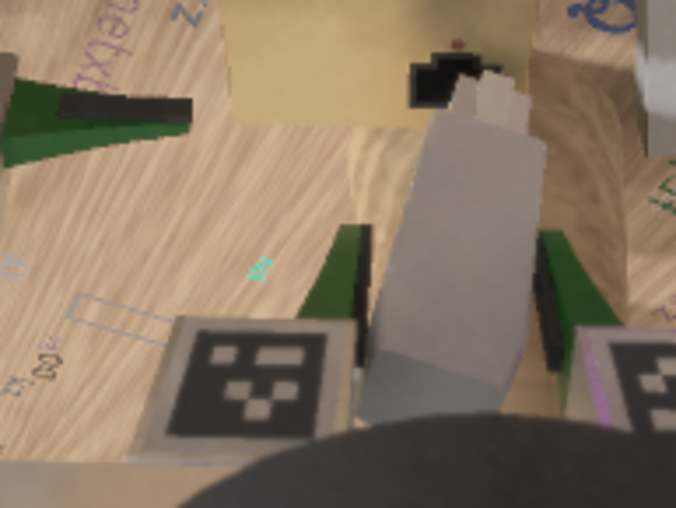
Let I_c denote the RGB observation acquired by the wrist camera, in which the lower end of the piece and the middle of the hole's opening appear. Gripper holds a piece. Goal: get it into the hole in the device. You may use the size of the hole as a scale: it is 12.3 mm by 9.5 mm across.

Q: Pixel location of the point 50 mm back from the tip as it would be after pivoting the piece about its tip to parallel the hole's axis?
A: x=515, y=402
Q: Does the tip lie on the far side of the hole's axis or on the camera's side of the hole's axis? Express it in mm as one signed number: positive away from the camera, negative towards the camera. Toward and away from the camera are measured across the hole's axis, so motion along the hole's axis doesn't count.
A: 1
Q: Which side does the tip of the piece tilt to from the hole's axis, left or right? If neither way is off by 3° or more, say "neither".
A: Right
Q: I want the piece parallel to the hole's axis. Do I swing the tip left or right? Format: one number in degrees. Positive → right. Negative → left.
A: -10
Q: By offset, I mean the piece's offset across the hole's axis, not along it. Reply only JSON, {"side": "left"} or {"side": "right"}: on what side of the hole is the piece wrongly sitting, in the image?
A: {"side": "right"}
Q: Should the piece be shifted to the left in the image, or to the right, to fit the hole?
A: It should be shifted to the left.
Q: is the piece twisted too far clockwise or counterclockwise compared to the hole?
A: clockwise
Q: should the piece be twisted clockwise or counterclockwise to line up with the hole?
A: counterclockwise
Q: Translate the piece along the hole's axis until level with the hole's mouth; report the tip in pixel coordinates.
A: x=488, y=88
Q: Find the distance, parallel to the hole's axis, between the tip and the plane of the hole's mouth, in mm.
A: 3 mm
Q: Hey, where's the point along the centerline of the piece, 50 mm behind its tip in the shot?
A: x=437, y=359
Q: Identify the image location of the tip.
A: x=489, y=101
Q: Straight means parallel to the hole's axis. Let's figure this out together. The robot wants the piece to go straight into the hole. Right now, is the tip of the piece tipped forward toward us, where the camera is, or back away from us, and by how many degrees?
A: Back away from us, 8 degrees.
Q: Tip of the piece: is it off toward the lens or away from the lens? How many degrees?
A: Away from the lens, 8°
